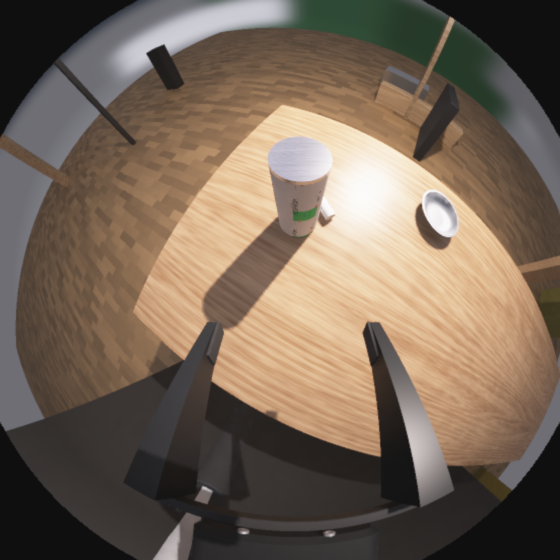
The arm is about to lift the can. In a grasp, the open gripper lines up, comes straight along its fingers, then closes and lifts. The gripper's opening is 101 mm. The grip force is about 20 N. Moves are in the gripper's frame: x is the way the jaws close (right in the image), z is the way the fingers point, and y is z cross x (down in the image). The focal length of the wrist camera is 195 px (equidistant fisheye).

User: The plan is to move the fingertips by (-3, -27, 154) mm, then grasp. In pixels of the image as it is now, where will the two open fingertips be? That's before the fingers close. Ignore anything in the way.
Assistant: (250, 215) and (330, 213)

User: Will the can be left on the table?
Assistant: No

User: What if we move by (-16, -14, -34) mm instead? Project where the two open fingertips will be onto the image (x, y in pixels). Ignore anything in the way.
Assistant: (178, 354) and (356, 362)

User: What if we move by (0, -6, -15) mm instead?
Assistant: (214, 338) and (371, 338)

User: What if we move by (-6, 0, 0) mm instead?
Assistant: (215, 326) and (356, 327)

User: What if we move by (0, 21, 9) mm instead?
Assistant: (231, 333) and (354, 333)
